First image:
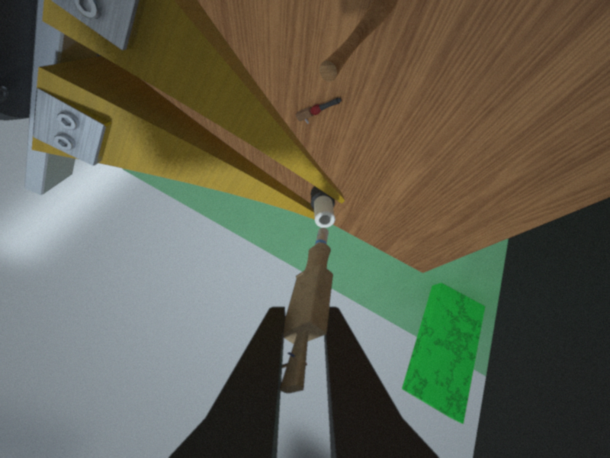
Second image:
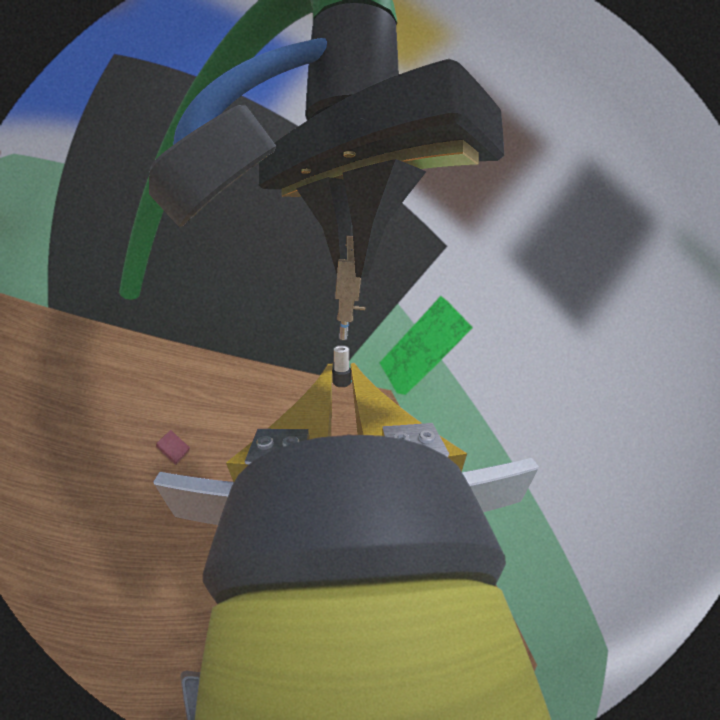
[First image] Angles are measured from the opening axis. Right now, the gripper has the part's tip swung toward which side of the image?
Right

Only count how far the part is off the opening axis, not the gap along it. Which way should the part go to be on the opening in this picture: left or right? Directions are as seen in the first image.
right

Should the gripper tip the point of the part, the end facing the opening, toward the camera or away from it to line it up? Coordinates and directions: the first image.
Toward the camera
